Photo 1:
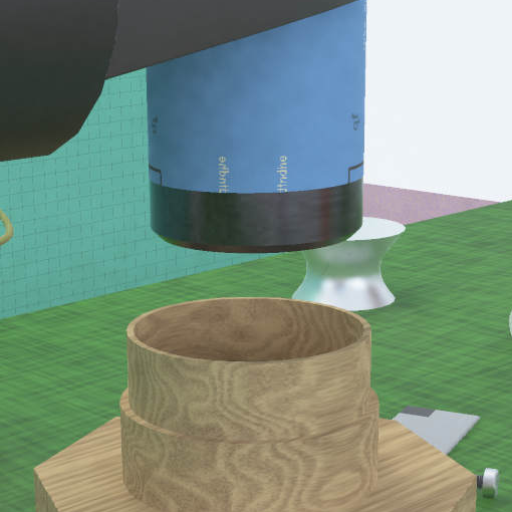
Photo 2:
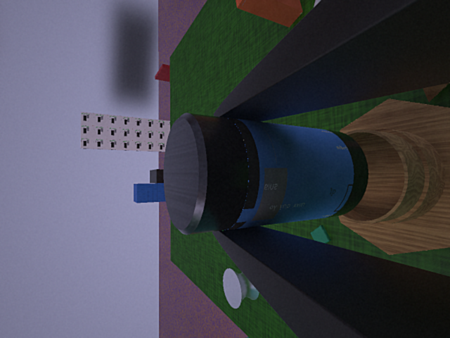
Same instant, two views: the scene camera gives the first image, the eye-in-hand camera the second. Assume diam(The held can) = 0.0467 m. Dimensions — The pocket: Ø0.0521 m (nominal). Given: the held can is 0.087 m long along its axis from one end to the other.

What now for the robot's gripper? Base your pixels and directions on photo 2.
It's lined up and straight, so guide it straight in.
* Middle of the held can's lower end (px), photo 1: (255, 232)
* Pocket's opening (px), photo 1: (247, 327)
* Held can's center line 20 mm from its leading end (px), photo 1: (255, 142)
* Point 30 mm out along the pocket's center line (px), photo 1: (247, 196)
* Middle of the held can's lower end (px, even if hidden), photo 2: (329, 173)
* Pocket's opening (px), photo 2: (356, 176)
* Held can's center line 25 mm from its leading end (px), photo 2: (296, 173)
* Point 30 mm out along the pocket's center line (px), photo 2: (321, 176)
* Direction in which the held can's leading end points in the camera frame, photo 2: [0.88, 0.00, 0.48]
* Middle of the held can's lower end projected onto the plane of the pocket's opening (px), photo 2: (354, 173)
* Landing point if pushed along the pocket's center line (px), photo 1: (255, 328)
